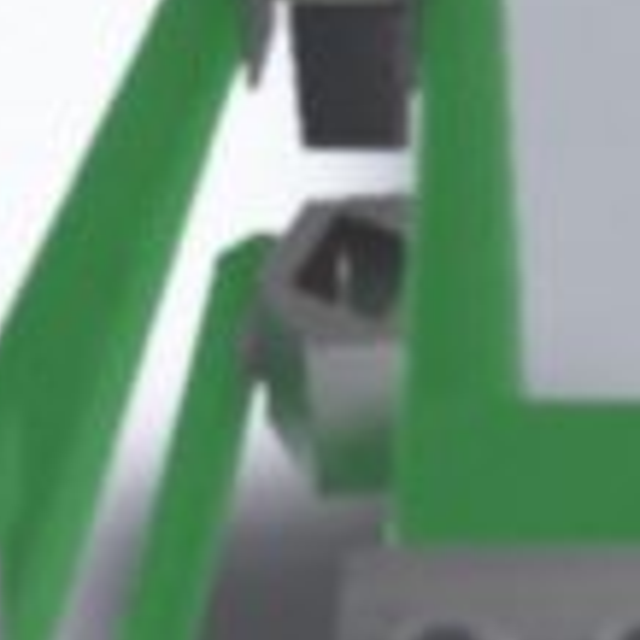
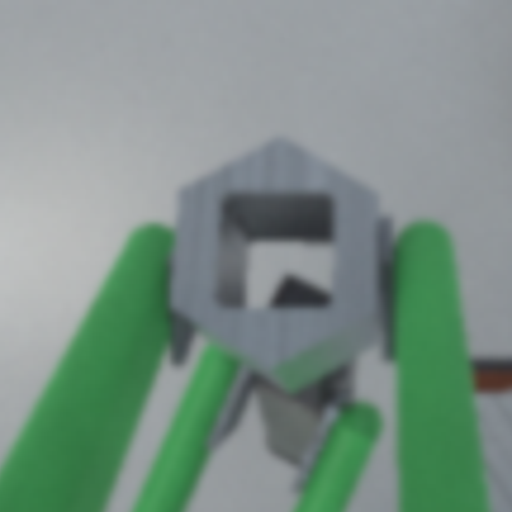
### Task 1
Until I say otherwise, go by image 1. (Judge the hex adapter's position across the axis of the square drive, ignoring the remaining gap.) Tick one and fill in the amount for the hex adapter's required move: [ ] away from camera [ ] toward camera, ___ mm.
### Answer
Away from camera, 2 mm
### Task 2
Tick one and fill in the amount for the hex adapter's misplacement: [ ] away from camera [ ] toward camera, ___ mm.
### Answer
Toward camera, 2 mm
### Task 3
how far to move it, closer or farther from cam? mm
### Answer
farther, 2 mm
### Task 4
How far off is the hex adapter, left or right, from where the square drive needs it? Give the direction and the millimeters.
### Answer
1 mm left
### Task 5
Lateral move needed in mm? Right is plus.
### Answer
1 mm
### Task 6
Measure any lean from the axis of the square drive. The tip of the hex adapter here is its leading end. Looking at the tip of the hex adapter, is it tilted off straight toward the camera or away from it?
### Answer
Away
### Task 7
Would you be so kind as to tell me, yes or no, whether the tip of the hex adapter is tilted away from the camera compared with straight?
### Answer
Yes
